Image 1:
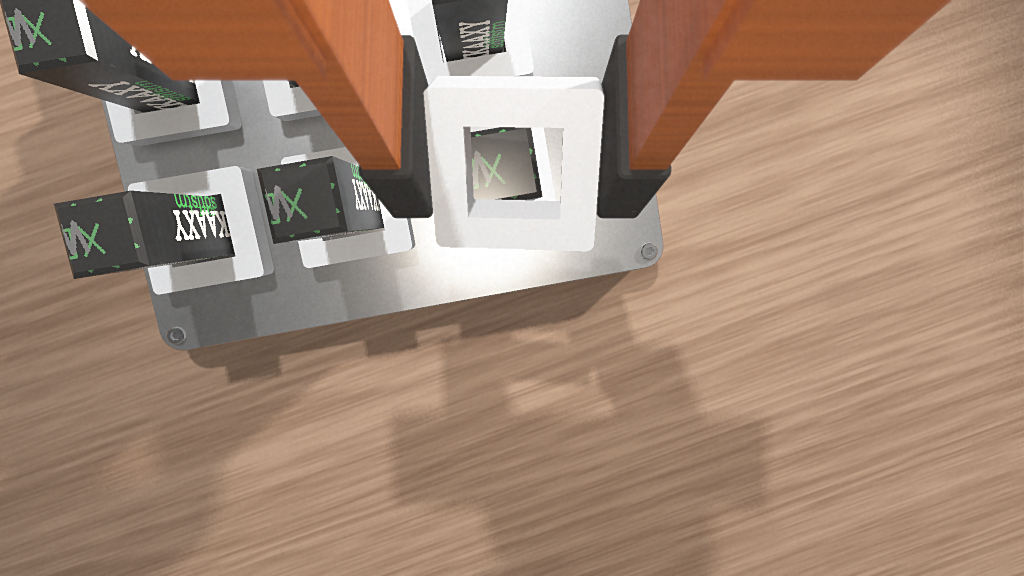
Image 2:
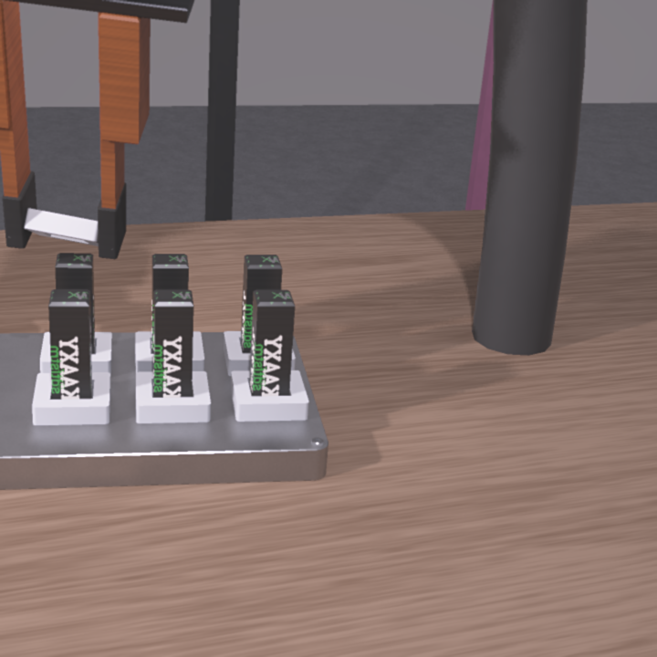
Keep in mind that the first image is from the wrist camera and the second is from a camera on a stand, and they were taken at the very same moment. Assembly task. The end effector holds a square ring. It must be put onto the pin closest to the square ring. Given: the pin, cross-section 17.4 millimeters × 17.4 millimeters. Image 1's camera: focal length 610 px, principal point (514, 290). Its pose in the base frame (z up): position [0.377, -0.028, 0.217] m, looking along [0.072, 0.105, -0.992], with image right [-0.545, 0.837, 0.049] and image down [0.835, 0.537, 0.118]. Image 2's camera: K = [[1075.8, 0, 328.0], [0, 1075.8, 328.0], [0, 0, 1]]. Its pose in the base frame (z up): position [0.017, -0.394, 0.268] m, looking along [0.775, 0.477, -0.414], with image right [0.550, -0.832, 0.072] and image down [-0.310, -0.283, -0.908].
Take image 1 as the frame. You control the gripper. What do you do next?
Swing the square ring's top 7 degrees right and 25 degrees up in the image, pivoting on its bottom. Roll it 10 degrees counterclockwise, as seen from its top. Move the square ring 3 mm left and 1 mm down in the image. Then guide it straight on.
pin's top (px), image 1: (499, 165)
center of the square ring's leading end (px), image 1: (516, 158)
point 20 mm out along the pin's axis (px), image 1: (502, 157)
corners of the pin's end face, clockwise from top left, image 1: (462, 138), (525, 127), (536, 191), (474, 202)
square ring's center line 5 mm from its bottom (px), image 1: (515, 166)
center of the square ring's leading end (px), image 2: (66, 238)
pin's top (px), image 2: (74, 258)
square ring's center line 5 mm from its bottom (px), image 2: (68, 228)
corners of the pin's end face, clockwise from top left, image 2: (59, 252), (90, 253), (89, 264), (58, 263)
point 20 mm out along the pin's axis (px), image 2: (73, 219)
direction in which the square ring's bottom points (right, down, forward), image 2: [-0.18, 0.98, -0.02]
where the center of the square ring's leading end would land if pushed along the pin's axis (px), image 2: (67, 258)
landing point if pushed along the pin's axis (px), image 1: (514, 162)

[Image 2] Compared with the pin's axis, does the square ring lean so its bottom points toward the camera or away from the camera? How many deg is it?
toward, 24 degrees

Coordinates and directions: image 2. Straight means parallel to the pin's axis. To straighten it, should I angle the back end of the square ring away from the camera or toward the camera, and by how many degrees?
Toward the camera, 24 degrees
